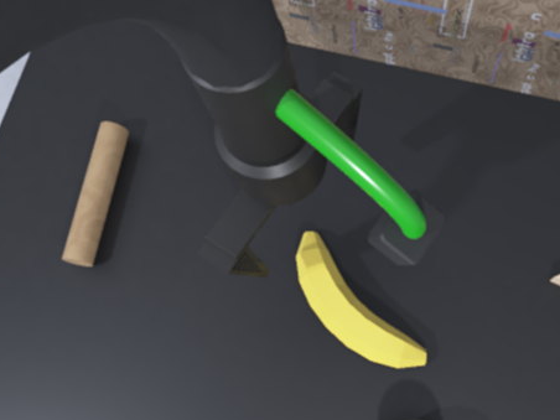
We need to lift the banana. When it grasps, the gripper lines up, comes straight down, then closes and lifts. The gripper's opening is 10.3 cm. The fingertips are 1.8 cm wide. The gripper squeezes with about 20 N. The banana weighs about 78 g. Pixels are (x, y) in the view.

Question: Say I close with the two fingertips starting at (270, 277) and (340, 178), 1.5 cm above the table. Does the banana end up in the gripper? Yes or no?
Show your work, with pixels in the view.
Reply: Way in: clear.
The fingers overlap it by 0.4 cm from their tips.
They only catch its edge, so the first finger pushes it aside.
Answer: No
